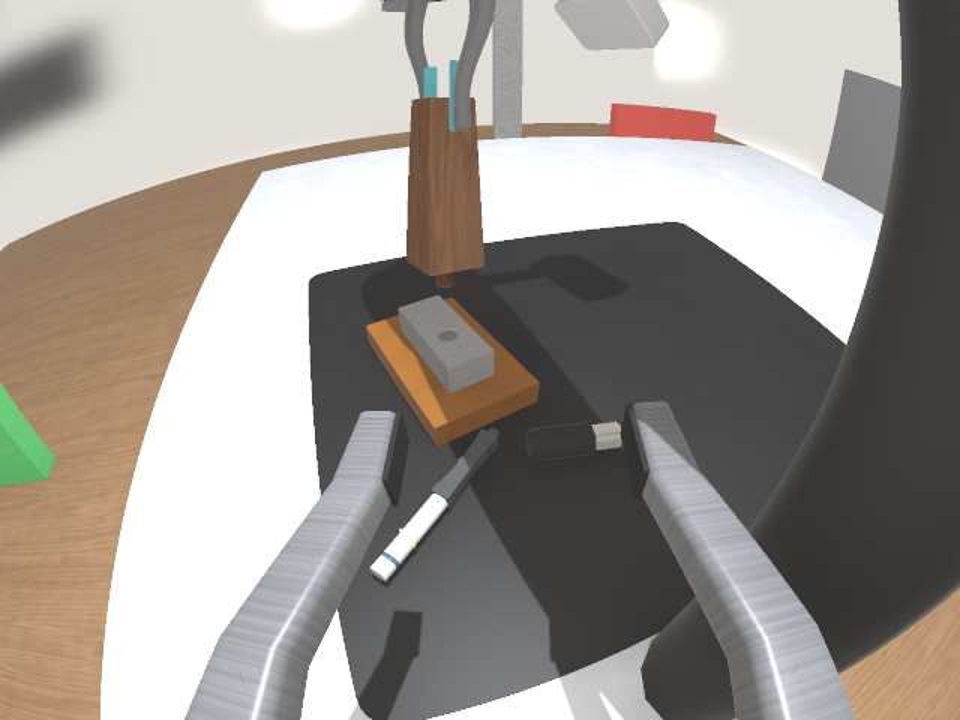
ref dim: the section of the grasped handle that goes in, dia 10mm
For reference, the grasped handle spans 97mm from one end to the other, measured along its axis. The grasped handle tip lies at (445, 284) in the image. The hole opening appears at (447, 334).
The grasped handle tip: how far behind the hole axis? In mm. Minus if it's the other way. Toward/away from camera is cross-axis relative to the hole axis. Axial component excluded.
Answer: 10
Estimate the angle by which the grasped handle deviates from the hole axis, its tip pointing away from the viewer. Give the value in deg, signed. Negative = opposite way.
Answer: -9.5
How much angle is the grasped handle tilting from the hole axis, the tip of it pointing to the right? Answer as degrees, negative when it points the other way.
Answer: -2.3
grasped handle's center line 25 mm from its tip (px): (444, 239)
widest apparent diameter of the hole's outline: 19 px
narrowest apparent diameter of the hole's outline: 11 px
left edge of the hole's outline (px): (437, 335)
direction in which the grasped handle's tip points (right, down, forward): [-0.01, 0.86, 0.50]
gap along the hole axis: 26 mm
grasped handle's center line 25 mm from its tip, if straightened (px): (442, 242)
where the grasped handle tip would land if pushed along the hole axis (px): (447, 324)
